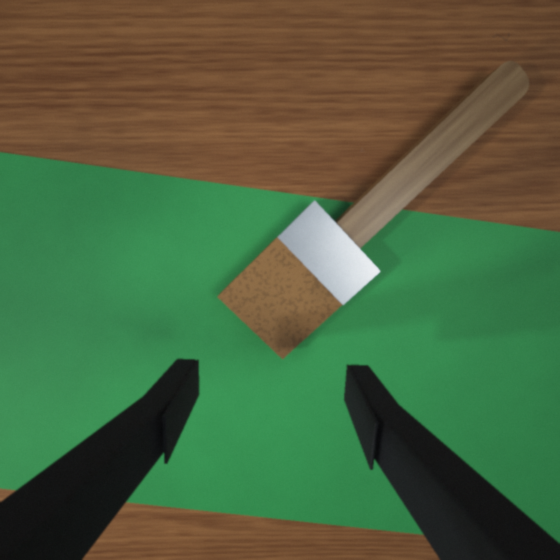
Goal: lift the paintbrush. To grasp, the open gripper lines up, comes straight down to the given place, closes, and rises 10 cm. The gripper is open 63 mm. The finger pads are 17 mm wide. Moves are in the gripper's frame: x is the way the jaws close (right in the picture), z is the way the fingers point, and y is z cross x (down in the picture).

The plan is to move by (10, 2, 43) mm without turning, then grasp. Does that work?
No

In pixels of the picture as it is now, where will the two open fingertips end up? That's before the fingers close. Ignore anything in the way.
(235, 343) and (345, 347)

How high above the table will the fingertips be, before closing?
5 mm

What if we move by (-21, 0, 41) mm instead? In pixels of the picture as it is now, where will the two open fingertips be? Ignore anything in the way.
(181, 339) and (292, 343)

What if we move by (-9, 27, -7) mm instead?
(173, 443) and (321, 447)
